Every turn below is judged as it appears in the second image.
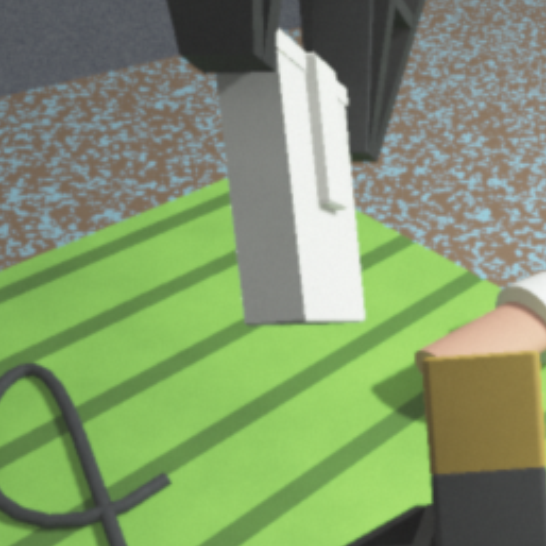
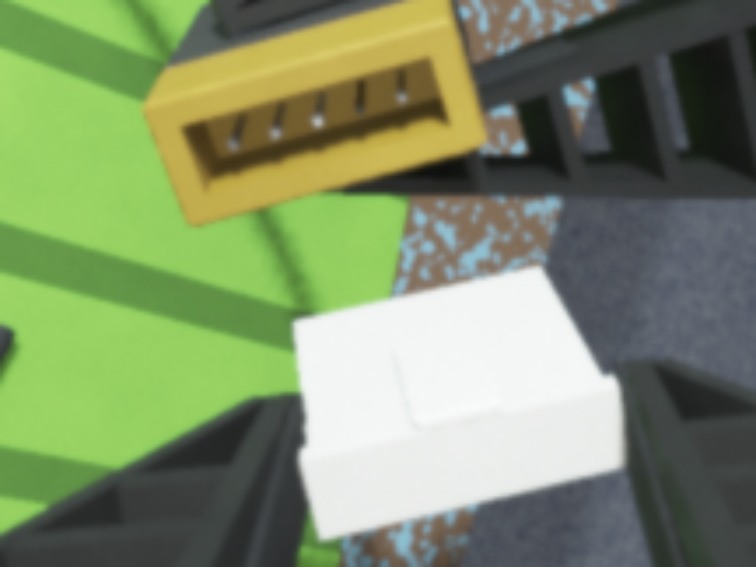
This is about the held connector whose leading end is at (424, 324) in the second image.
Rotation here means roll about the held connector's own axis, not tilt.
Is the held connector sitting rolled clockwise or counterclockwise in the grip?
counterclockwise
